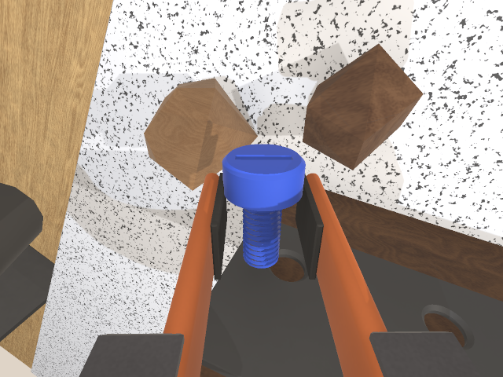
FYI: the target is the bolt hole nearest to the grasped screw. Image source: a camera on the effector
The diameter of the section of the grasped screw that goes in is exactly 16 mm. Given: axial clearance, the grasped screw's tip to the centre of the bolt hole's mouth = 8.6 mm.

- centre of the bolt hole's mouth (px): (288, 264)
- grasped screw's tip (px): (260, 256)
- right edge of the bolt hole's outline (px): (305, 270)
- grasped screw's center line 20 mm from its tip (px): (262, 219)
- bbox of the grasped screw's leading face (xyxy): [244, 245, 277, 268]
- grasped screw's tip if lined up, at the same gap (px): (292, 251)
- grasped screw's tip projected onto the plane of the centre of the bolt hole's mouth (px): (257, 269)

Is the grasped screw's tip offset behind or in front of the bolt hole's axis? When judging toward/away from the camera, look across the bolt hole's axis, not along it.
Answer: in front

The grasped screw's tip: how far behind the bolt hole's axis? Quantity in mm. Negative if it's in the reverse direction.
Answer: -8.9

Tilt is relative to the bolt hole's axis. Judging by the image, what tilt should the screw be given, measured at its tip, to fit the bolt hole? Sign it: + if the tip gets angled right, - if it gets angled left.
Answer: -9.0°

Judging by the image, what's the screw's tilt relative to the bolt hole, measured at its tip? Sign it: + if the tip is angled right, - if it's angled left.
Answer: 9.0°
